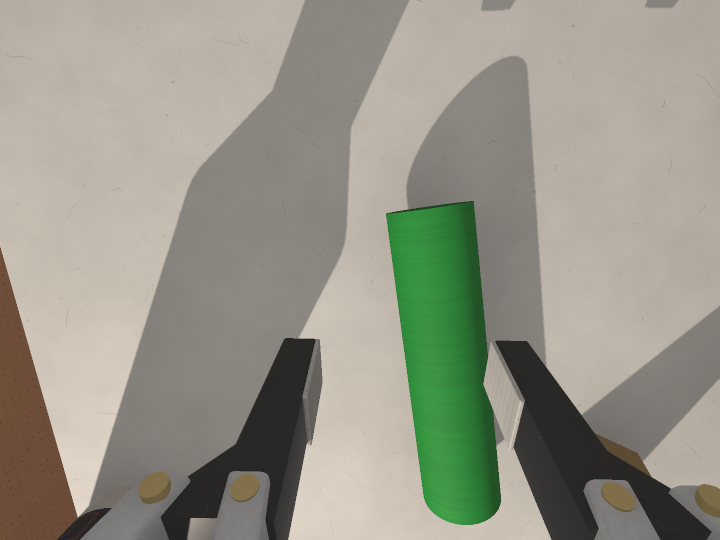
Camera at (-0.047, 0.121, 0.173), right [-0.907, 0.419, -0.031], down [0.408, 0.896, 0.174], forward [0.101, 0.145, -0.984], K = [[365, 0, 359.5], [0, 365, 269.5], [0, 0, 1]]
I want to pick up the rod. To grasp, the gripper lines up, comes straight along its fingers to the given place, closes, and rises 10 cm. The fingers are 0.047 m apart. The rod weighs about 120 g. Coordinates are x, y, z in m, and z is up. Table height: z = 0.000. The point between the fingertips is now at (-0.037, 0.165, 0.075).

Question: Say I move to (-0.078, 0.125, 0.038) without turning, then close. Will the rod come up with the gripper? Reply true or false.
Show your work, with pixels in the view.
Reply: Open fingertips: (389, 178) and (521, 178)
Their height above the table: 0.038 m
Way in: clear.
Between the pads: nothing. They close 0.002 m to the side of it.
Answer: false

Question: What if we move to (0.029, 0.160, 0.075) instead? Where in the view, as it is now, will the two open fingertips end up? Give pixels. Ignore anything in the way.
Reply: (119, 429) and (273, 432)

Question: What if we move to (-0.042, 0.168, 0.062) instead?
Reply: (345, 344) and (493, 346)

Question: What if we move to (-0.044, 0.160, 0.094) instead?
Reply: (327, 364) and (533, 366)

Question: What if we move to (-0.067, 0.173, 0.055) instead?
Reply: (420, 322) and (562, 323)
